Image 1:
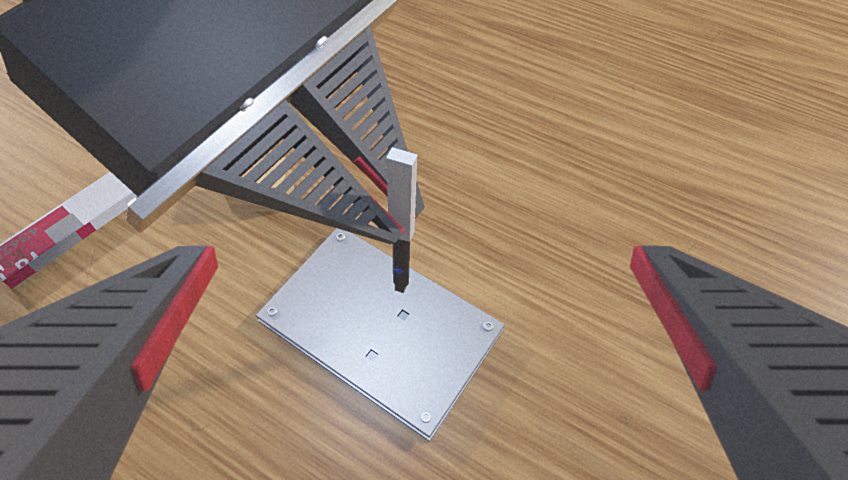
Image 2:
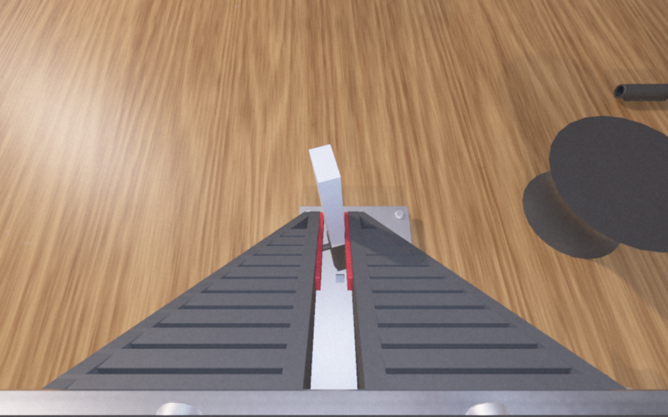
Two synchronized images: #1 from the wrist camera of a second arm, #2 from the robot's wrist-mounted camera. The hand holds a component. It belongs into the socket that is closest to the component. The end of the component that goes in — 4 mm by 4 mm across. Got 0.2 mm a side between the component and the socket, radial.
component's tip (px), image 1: (400, 288)
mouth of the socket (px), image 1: (403, 314)
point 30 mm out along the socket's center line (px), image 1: (400, 282)
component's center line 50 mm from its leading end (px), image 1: (401, 213)
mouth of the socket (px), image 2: (340, 278)
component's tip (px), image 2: (340, 266)
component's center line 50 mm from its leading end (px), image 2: (333, 218)
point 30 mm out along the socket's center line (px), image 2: (341, 262)
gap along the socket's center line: 24.5 mm
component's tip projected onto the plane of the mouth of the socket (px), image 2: (339, 278)
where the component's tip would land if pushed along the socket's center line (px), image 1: (403, 314)

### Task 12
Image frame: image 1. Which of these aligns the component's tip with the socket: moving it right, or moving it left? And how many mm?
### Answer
0.0 mm

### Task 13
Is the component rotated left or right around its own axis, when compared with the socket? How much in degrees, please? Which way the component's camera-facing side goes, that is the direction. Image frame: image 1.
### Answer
Can't tell exactly from this view: probably between 9.0° left and 21.0° right. I'd look again from closer, or from another side.

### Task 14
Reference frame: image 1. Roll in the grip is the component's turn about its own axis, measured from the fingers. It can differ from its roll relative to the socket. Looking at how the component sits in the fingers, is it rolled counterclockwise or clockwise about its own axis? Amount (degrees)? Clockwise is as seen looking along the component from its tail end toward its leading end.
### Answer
Can't tell exactly from this view: somewhere between 8.0° clockwise and 21.0° counterclockwise. I'd look again from closer, or from another side.

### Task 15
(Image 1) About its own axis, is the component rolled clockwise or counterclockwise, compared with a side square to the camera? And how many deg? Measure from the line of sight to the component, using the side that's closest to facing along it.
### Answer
Unclear from this view: somewhere between 37.0° clockwise and 7.0° clockwise. I'd look again from closer, or from another side.

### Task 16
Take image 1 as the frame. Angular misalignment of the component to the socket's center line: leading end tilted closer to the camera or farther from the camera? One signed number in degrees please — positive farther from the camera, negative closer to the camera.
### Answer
-2.2

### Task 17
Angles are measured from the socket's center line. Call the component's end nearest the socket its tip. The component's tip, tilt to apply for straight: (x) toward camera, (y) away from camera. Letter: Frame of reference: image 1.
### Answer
y

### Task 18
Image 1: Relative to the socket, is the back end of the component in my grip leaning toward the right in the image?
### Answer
Yes

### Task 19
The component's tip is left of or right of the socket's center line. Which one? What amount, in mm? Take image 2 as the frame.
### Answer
left, 0.1 mm
